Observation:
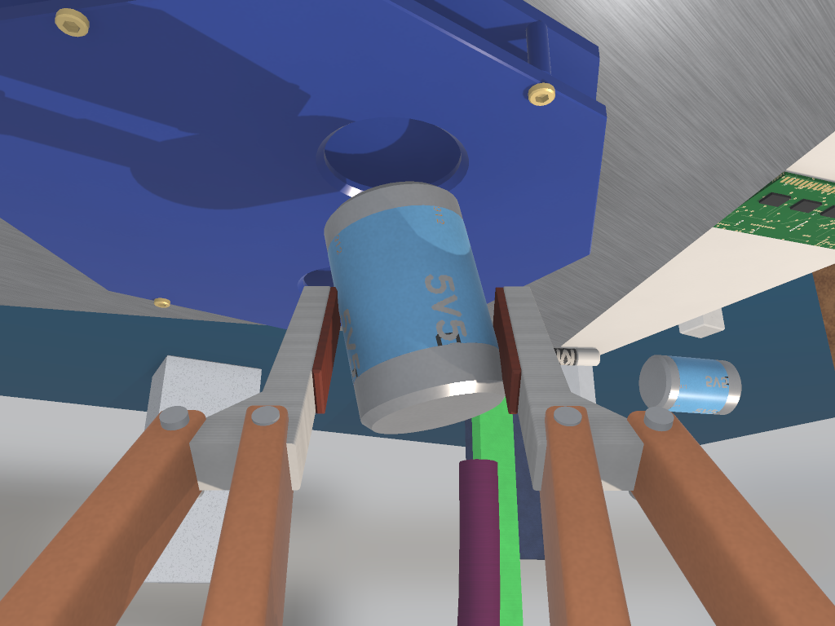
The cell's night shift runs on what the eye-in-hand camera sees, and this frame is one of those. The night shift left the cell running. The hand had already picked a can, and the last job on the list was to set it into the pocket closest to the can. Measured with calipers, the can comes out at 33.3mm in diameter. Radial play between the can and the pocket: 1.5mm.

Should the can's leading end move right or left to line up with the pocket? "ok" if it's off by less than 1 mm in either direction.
ok
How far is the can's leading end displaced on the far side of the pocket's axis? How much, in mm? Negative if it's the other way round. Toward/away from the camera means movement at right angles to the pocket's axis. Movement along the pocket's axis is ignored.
-8
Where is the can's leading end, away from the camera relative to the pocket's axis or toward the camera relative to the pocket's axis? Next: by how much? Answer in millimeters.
Toward, 8 mm
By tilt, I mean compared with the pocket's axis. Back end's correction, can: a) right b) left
b
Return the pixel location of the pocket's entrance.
(392, 165)
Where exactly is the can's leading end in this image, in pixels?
(390, 215)
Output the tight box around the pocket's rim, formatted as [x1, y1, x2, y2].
[323, 122, 460, 200]
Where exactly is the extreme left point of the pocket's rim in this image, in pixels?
(323, 163)
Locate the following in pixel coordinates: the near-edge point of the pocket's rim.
(393, 122)
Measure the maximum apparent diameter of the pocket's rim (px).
137 px
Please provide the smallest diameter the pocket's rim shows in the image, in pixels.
78 px
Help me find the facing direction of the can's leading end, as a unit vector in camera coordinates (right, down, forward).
[-0.22, -0.91, 0.35]
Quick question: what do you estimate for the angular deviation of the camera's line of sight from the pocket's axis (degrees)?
56°
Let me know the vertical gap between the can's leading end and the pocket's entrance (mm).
20 mm
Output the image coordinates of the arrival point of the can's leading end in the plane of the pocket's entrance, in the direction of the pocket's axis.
(391, 147)
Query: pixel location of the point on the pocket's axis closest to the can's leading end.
(391, 231)
